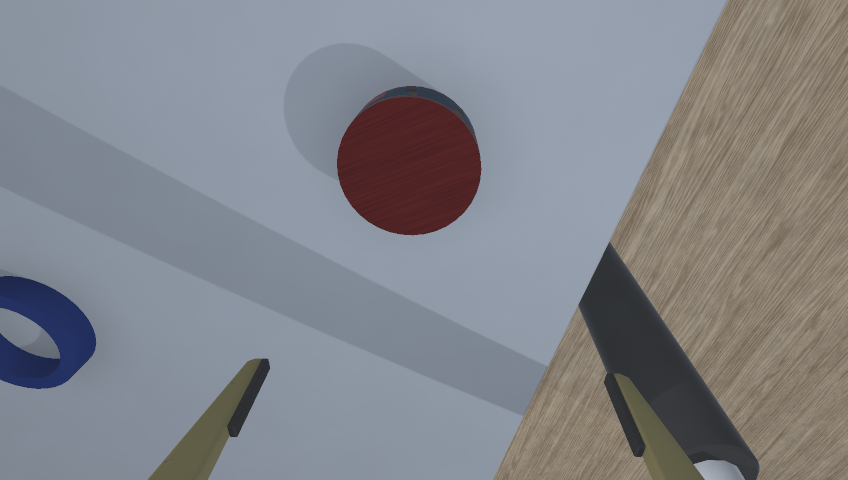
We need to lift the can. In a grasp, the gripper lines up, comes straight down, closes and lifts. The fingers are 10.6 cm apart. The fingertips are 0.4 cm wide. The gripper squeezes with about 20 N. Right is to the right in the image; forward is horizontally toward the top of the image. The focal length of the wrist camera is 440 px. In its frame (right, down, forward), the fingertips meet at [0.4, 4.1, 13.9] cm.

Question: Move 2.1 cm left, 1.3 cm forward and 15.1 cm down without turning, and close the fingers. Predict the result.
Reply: It's held firmly, and lifts cleanly.

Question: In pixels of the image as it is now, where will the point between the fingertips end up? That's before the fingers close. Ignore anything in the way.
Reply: [407, 170]

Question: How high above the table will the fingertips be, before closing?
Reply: 2.7 cm
